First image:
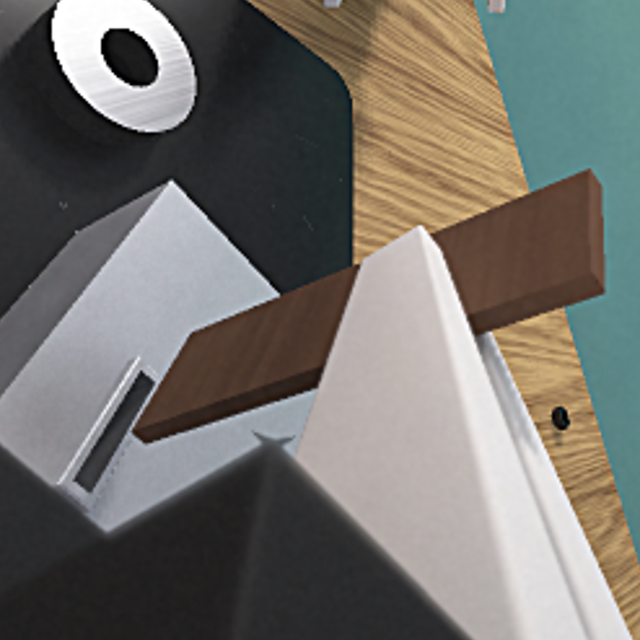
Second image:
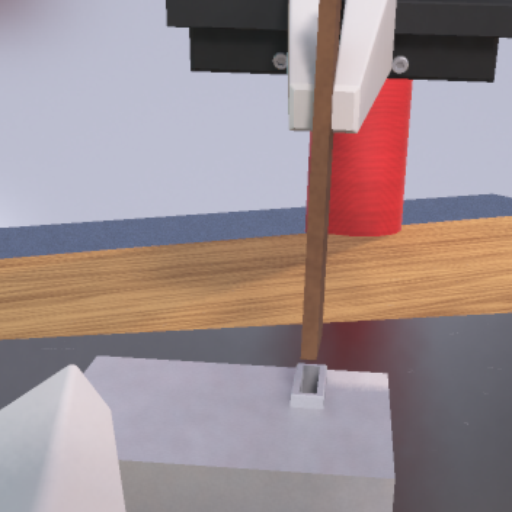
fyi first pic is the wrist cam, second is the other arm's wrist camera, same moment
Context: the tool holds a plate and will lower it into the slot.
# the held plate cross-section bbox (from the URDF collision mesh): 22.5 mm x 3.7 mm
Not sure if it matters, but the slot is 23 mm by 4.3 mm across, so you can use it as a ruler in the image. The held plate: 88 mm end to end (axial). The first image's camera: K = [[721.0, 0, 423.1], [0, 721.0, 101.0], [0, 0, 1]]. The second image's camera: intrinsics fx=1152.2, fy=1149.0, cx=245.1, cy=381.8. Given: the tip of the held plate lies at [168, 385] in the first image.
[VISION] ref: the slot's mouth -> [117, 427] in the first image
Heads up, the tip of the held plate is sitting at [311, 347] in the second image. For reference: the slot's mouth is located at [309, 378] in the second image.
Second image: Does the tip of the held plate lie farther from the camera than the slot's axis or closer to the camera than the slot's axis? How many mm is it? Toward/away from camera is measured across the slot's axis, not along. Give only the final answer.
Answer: Closer, 6 mm
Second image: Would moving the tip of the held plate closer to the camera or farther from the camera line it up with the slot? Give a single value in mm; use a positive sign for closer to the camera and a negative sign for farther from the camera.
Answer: -6
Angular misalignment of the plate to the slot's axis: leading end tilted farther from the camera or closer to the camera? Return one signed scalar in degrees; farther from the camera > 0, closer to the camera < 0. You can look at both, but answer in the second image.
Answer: 0
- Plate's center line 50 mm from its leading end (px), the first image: [377, 307]
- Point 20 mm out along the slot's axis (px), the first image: [190, 402]
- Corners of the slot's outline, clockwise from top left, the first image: [141, 369], [155, 383], [90, 494], [72, 480]
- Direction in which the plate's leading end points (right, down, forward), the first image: [-0.81, 0.41, 0.42]
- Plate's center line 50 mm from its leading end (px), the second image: [323, 139]
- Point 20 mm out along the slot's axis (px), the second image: [314, 301]
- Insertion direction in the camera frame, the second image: [-0.03, 0.95, 0.31]
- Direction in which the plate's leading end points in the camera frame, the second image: [-0.03, 0.95, 0.31]
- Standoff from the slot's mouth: 10 mm
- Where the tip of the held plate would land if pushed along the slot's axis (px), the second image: [309, 386]
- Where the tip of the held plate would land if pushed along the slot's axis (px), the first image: [134, 398]
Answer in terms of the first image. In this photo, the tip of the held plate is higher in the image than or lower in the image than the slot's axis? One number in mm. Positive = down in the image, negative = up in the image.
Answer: -4
